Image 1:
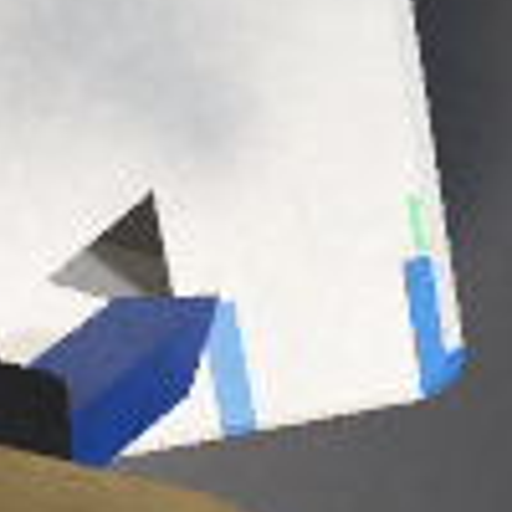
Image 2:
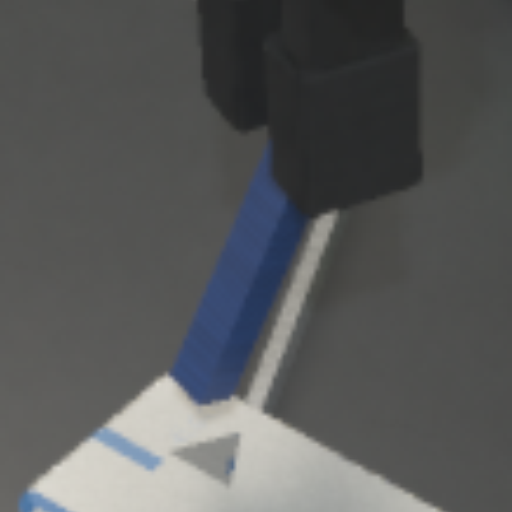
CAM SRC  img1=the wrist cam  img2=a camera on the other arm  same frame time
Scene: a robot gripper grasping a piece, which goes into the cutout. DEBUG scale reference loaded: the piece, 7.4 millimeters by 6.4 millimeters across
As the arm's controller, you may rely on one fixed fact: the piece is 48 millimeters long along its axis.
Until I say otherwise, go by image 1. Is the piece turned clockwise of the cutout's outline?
Yes.
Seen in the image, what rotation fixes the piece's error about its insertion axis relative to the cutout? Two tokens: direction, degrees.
anticlockwise 28
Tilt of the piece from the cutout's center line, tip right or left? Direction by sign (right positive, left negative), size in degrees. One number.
31
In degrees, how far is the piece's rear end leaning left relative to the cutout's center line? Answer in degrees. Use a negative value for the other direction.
31
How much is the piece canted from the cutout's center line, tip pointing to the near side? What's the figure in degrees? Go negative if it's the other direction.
1
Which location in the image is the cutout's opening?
(125, 265)
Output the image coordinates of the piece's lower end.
(177, 327)
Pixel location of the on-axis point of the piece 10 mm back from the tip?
(92, 395)
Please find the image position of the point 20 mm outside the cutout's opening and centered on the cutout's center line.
(134, 391)
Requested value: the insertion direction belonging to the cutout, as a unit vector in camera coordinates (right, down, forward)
[0.05, -0.47, 0.88]
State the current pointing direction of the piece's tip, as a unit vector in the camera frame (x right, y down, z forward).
[0.56, -0.46, 0.69]
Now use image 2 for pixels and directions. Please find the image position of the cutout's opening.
(212, 456)
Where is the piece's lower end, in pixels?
(199, 395)
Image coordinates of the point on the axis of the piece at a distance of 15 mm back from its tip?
(250, 275)
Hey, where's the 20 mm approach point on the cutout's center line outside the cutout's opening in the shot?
(216, 327)
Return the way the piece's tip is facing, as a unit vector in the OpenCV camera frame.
[-0.35, 0.85, 0.38]
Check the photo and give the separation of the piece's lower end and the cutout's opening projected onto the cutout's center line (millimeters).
12 mm
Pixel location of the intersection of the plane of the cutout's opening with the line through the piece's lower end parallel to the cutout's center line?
(197, 470)
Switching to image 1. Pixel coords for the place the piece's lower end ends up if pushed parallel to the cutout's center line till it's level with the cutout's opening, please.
(169, 257)
